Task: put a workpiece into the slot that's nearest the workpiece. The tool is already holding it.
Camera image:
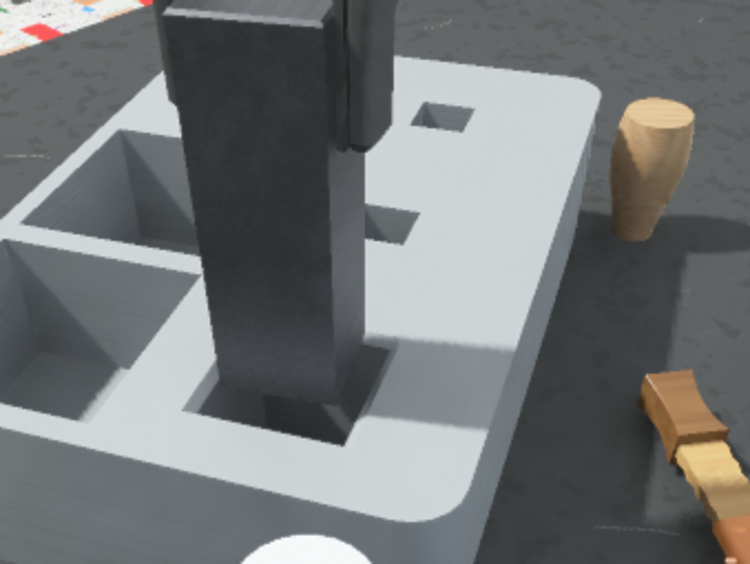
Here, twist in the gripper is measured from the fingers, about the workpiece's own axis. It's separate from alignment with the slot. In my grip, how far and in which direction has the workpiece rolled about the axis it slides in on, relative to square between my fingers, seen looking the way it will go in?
13° counterclockwise

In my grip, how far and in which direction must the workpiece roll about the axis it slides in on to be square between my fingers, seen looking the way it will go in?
13° clockwise

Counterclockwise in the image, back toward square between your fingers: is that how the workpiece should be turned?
No

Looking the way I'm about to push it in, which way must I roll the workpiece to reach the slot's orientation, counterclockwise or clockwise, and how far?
Clockwise, 4°.

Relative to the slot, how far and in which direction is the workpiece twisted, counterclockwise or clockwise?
It's twisted 4° counterclockwise.

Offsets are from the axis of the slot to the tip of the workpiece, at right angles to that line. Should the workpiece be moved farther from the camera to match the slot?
No
